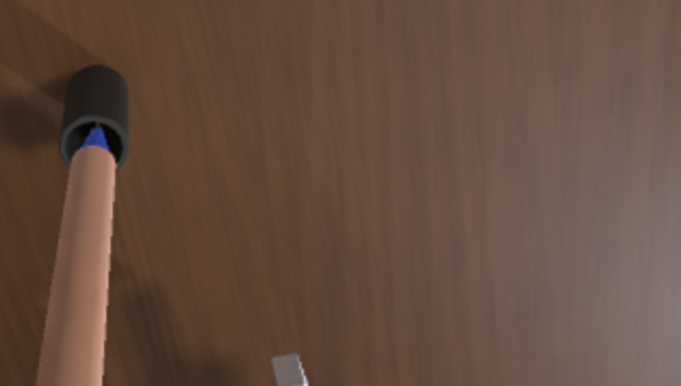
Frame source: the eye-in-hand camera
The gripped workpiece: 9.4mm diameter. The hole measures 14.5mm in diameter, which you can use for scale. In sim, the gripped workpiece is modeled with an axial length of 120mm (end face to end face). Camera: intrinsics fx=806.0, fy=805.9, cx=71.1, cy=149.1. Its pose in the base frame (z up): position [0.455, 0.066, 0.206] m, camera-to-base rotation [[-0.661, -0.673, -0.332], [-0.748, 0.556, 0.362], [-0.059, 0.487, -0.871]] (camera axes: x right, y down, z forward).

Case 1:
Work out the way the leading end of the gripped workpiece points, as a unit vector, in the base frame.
[-0.01, -0.02, -1.00]

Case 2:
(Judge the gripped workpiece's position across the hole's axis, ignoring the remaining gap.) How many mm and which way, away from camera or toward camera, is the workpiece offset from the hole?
11.4 mm toward the camera.

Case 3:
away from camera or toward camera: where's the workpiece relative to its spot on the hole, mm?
toward camera, 11.4 mm

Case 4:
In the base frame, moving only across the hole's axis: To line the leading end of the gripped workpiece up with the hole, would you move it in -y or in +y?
+y

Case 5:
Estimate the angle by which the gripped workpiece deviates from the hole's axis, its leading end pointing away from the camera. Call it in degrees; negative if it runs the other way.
0

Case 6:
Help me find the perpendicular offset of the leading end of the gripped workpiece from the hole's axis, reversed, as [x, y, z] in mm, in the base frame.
[-7.8, 8.3, 0.0]

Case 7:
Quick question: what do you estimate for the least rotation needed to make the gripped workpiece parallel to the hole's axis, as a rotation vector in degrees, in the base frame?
[1, -1, 0]

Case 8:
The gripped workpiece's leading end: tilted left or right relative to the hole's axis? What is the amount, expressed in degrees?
1° right

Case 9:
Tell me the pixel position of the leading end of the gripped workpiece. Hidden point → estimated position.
[97, 124]

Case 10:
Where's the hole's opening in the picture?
[93, 147]

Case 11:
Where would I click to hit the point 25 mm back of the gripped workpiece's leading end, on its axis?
[91, 180]

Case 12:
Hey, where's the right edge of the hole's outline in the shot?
[123, 149]

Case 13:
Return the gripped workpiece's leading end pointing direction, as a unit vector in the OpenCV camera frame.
[0.08, -0.49, 0.87]

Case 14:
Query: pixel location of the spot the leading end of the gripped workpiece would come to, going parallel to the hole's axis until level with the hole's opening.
[99, 106]
